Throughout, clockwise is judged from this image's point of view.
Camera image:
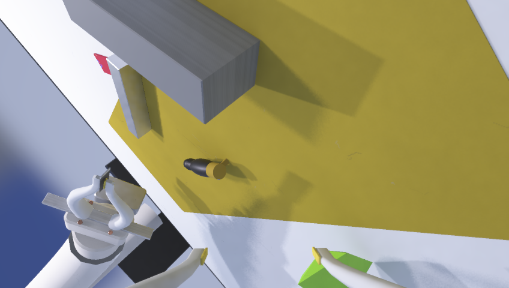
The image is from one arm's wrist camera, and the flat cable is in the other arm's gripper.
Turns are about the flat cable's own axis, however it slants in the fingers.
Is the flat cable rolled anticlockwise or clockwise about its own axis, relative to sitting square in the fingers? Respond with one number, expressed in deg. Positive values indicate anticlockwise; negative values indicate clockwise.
-16
